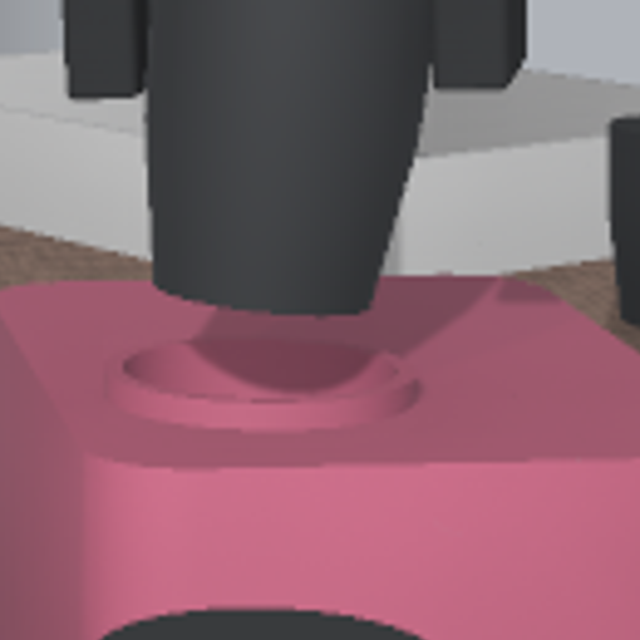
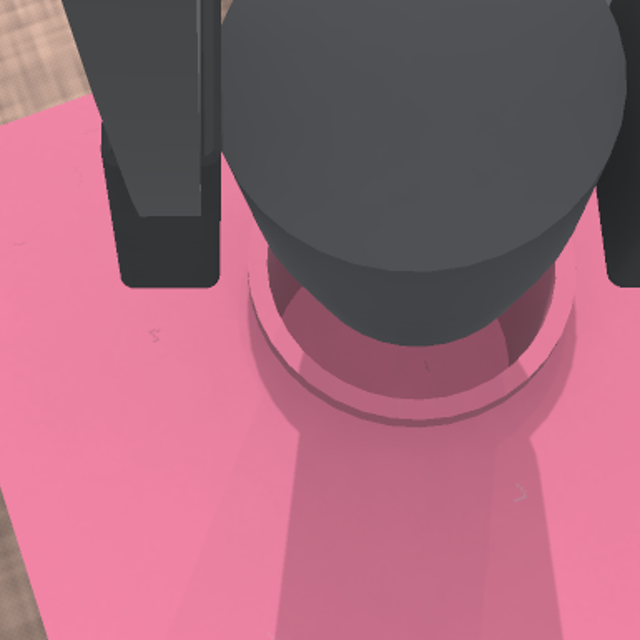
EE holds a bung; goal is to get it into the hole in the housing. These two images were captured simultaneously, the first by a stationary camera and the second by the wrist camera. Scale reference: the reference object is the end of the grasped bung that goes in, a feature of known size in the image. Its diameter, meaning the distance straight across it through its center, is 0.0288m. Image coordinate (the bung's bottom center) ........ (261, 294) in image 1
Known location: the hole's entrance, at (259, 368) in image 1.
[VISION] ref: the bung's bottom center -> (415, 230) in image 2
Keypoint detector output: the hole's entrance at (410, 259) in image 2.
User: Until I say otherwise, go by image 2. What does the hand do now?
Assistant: Tilt the bung's top 4° to the right and 4° further from the camera, pivoting on its bottom. Then slide it straight in.
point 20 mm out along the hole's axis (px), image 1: (264, 182)
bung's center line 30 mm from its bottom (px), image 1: (294, 11)
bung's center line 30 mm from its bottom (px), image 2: (414, 102)
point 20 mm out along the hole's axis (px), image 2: (426, 179)
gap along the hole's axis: 8 mm
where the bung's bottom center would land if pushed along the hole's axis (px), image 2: (409, 259)
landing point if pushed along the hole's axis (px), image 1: (260, 368)
